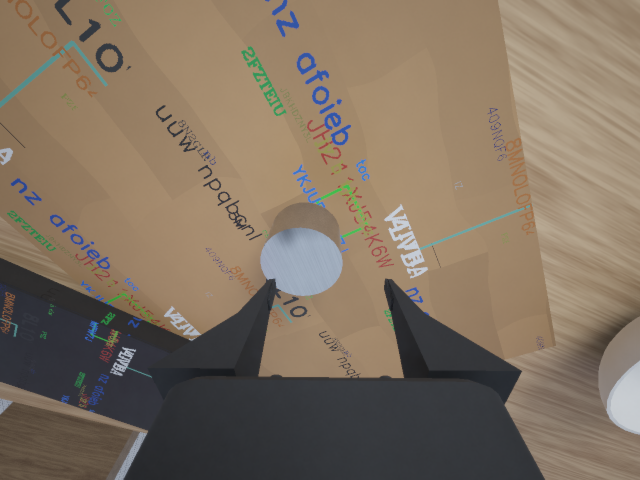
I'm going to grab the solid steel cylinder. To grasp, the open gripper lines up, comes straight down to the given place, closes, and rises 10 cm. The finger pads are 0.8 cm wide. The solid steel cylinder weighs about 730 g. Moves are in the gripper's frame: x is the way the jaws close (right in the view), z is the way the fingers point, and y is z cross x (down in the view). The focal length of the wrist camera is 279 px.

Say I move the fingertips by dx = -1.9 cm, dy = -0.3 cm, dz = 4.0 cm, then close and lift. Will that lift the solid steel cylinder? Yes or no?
Yes

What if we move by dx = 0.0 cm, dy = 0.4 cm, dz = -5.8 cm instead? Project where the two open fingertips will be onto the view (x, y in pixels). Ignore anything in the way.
[253, 381] and [408, 383]

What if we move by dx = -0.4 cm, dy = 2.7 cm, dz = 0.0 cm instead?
[274, 318] and [374, 318]

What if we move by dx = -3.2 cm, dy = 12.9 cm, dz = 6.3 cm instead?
[268, 346] and [329, 346]

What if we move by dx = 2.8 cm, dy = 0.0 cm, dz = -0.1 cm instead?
[324, 284] and [434, 284]

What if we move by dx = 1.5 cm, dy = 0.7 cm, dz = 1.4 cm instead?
[304, 279] and [403, 278]

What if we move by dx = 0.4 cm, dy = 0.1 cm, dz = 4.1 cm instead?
[290, 247] and [379, 247]

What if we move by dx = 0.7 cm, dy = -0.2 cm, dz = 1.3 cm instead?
[290, 267] and [392, 267]

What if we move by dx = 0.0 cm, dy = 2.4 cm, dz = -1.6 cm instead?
[275, 335] and [385, 335]
